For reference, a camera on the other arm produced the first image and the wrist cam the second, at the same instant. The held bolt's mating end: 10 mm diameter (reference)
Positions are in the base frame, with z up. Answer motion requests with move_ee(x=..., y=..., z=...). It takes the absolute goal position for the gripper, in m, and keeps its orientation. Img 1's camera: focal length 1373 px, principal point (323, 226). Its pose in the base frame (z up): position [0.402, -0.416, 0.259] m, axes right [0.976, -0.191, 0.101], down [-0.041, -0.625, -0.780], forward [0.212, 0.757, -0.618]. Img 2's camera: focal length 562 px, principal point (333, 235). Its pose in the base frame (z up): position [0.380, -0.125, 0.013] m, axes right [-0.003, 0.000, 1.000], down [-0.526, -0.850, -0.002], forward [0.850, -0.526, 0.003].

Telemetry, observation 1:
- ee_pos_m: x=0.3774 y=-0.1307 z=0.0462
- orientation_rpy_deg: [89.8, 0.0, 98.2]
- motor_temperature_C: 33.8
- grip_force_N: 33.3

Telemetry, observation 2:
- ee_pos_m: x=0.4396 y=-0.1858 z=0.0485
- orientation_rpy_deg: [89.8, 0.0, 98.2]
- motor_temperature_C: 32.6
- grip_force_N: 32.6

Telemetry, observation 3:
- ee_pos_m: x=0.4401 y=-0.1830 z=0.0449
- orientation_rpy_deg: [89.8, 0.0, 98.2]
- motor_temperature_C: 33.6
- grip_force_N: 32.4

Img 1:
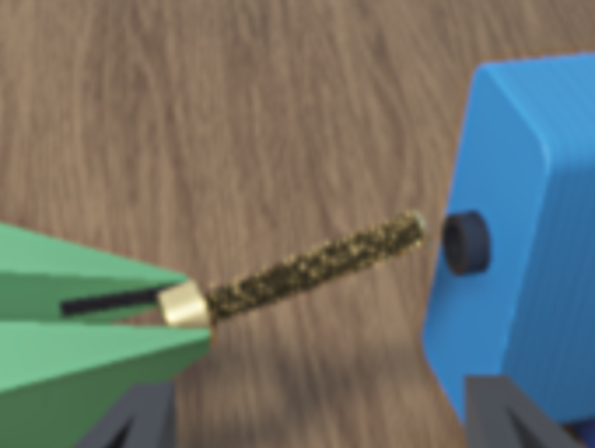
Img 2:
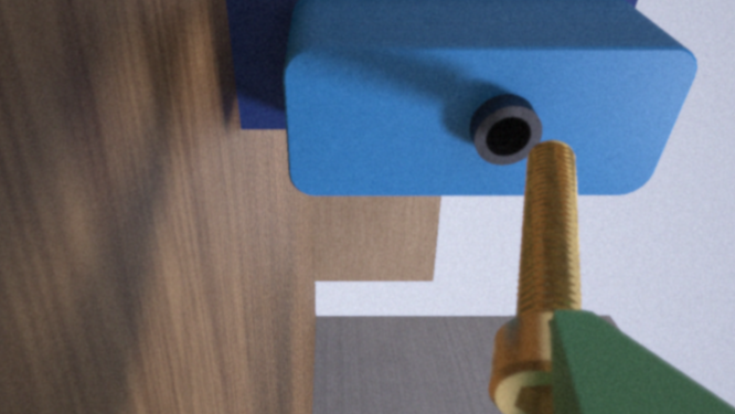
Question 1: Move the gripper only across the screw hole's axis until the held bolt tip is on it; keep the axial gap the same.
move_ee(x=0.4401, y=-0.1832, z=0.0380)
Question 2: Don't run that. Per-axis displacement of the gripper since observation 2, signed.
x=0.0005 y=0.0028 z=-0.0036
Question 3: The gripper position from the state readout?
x=0.4401 y=-0.1830 z=0.0449
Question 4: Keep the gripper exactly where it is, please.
move_ee(x=0.4401, y=-0.1830, z=0.0449)
